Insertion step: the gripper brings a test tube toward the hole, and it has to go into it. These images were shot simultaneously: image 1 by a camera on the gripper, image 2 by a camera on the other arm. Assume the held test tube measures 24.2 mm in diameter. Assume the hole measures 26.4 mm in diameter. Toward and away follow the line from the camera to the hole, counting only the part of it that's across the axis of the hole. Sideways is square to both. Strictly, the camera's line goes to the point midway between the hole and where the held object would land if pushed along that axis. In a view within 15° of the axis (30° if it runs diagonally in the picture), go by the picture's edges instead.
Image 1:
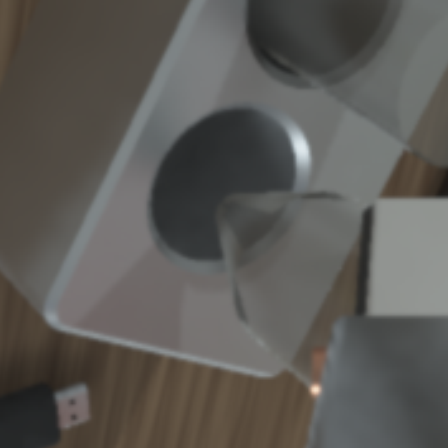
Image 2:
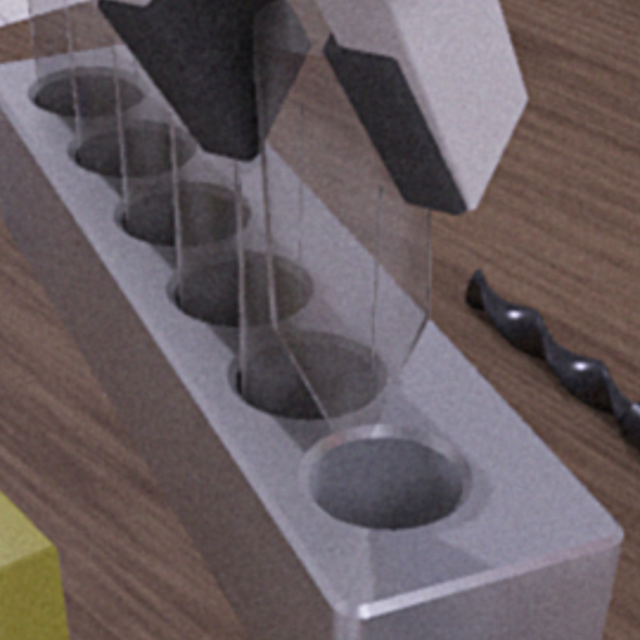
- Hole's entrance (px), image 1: (230, 190)
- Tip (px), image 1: (233, 212)
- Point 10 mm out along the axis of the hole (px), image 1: (264, 217)
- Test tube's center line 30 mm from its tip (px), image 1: (341, 296)
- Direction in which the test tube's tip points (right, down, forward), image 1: [-0.58, -0.44, 0.69]
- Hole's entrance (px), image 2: (385, 475)
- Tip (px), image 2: (353, 431)
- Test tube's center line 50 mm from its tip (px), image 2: (346, 130)
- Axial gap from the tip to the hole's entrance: 11 mm
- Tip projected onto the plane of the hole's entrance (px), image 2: (351, 486)
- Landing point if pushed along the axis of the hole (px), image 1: (197, 182)
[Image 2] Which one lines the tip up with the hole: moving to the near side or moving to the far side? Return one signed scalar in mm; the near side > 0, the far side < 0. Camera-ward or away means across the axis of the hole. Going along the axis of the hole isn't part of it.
-3
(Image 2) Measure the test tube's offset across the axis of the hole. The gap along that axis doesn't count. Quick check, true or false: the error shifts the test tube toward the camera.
True
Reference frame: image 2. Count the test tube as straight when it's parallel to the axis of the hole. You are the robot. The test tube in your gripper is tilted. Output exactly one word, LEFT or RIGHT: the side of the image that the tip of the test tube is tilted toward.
RIGHT
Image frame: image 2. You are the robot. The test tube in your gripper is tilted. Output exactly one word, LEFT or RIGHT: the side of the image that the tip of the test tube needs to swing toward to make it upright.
LEFT
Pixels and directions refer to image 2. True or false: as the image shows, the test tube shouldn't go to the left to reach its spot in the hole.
True
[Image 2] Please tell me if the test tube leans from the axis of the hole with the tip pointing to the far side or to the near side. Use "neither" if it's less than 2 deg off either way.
neither
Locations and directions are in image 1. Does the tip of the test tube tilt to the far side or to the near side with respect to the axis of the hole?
Far side
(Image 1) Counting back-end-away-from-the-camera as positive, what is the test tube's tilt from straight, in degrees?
-3 degrees
